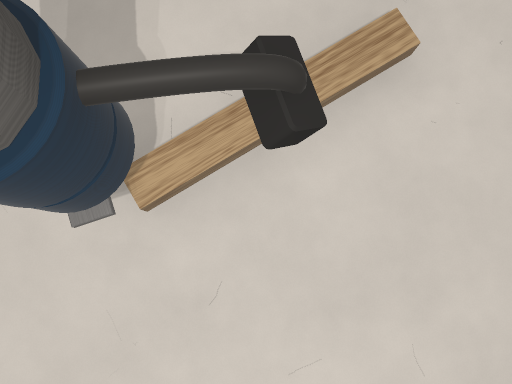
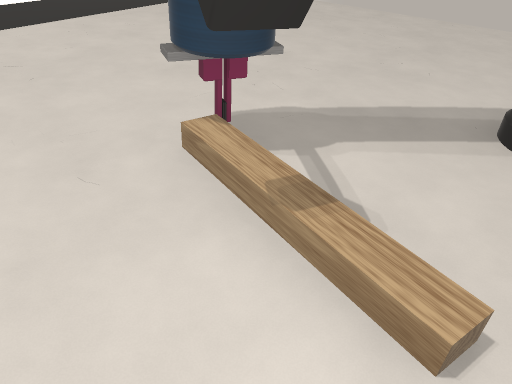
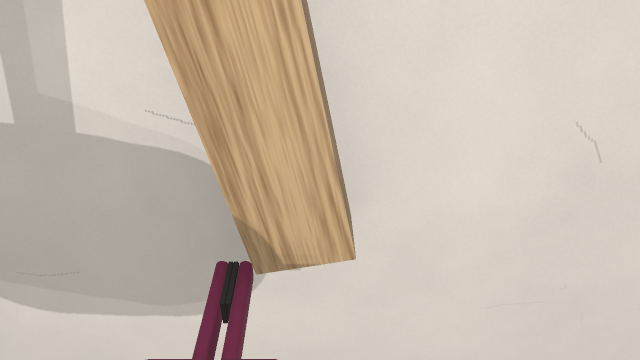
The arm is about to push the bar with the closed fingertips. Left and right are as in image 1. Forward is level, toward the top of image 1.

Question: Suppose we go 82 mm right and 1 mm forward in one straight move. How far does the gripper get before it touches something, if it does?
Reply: About 9 mm
